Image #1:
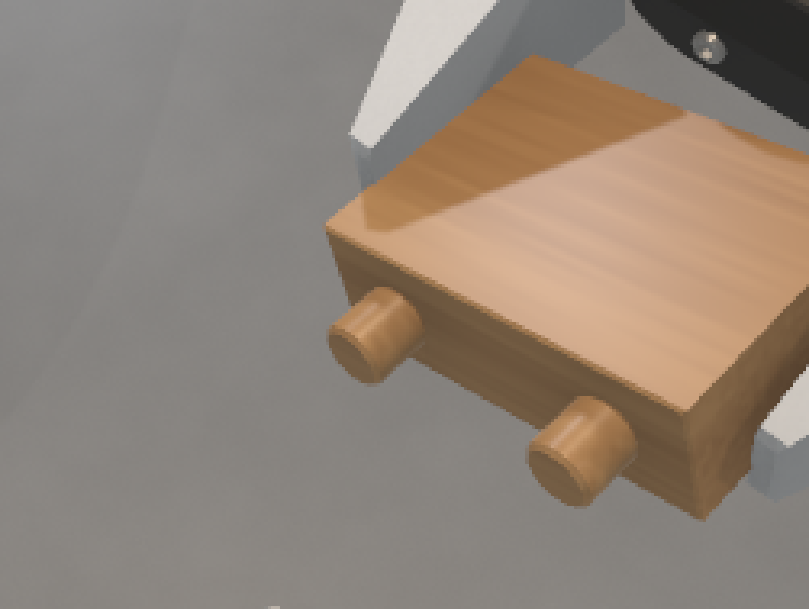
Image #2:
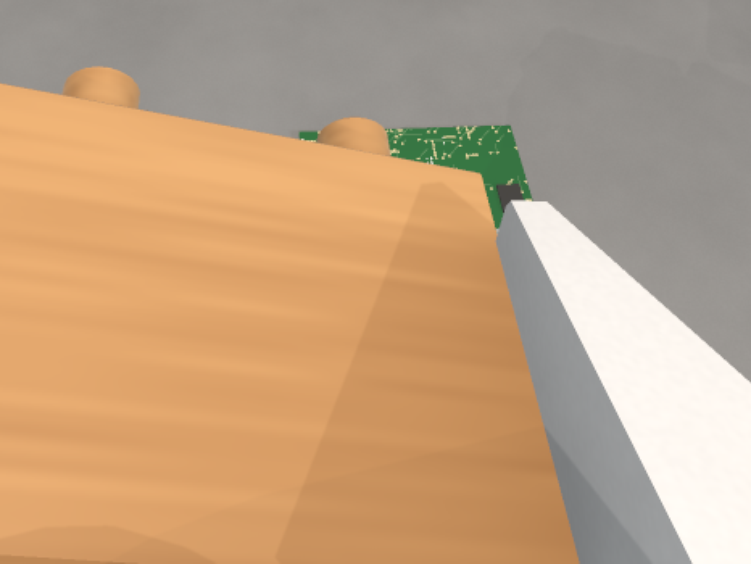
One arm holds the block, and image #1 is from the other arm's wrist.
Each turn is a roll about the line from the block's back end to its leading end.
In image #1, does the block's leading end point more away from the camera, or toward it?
Toward
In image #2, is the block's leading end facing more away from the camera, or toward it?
Away
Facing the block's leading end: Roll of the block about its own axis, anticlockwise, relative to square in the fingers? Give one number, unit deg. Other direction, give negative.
+16.2
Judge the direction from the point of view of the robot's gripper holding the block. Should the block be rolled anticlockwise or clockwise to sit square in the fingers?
Anticlockwise
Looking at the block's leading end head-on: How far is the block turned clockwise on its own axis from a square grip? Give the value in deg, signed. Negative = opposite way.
-16.2
